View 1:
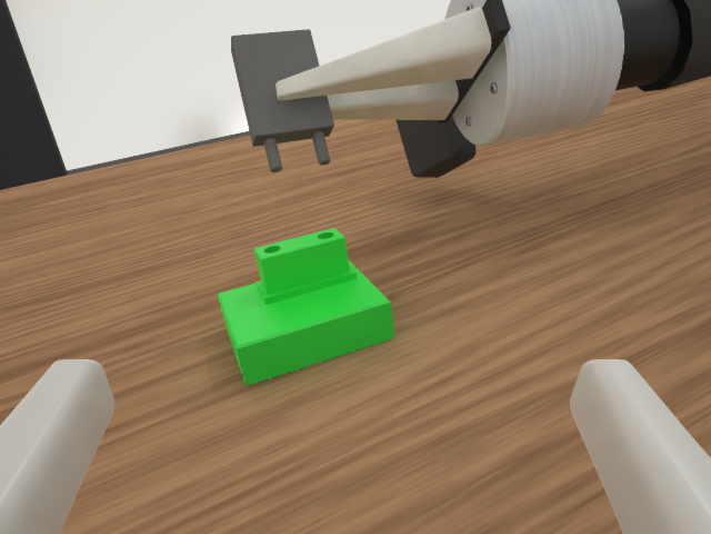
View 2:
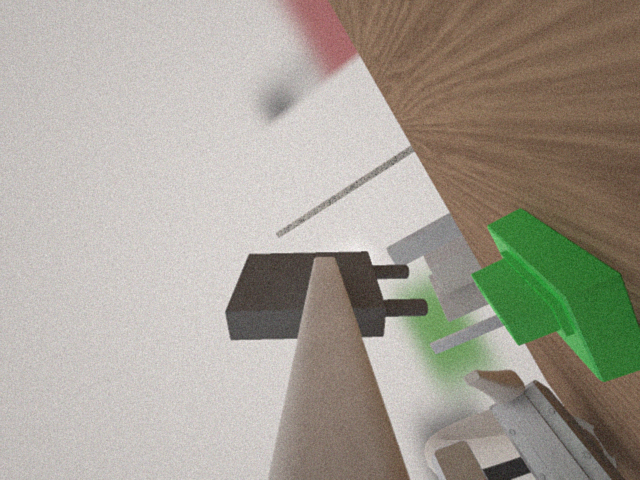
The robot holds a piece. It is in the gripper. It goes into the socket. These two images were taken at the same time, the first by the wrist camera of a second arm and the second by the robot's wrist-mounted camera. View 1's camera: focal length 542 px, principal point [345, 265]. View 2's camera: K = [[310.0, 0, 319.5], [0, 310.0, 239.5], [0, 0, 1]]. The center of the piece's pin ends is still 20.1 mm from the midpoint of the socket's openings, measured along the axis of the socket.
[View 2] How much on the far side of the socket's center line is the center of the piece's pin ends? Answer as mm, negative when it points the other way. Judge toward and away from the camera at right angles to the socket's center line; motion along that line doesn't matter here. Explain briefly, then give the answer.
View 2: tip at [416, 287], socket at [491, 306]
View 1: tip at [301, 166], socket at [299, 242]
Let g be the gap along the axis, d the offset away from view 2's camera, and s the offset downward in view 2
s ≈ -18.1 mm
In view 2 it looks 18.4 mm out along the axis: 1.0 g + 0.05 d = 18.4
In view 1 it looks 6.7 mm across the axis (right is positive): -0.6 d + 0.8 s = 6.7
Solving: g = 20.2 mm, d = -35.3 mm
So: -35.3
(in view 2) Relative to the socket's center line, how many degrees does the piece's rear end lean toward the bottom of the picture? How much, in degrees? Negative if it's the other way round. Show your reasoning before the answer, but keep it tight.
Tip at [416, 287]
50 mm back along its center line: [278, 290]
If it were straight, that would be at [305, 342]
The difference has a component of 49.3 px toward the top of the picture
At about 2.61 px/mm, that's 49.3 / 2.61 = 18.9 mm
Its rear end leans asin(18.9 / 50) = 22° that way, so its tip points toward the bottom of the picture
So: -22
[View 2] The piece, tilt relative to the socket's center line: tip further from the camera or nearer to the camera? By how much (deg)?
27 deg further
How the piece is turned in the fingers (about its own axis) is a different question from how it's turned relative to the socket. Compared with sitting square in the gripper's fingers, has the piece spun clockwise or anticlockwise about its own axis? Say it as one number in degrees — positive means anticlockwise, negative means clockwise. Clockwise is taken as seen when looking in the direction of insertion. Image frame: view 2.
7
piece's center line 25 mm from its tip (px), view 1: [288, 115]
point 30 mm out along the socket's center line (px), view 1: [286, 169]
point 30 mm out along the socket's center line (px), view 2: [426, 335]
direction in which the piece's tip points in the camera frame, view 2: [1.00, -0.02, 0.00]
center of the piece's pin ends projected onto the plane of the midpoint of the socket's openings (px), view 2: [469, 261]
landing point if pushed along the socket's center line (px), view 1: [308, 209]
